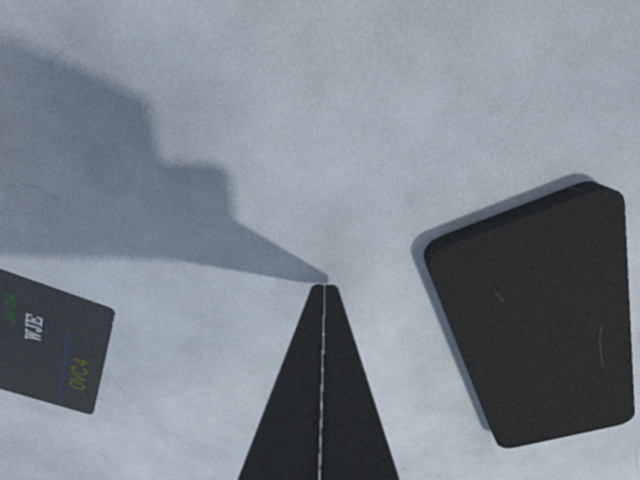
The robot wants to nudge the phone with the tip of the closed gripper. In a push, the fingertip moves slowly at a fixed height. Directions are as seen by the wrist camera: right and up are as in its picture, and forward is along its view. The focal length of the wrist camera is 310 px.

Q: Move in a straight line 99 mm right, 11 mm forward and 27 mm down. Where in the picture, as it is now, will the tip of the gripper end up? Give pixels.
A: (550, 345)

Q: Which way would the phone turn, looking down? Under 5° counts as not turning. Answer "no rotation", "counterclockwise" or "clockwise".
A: clockwise
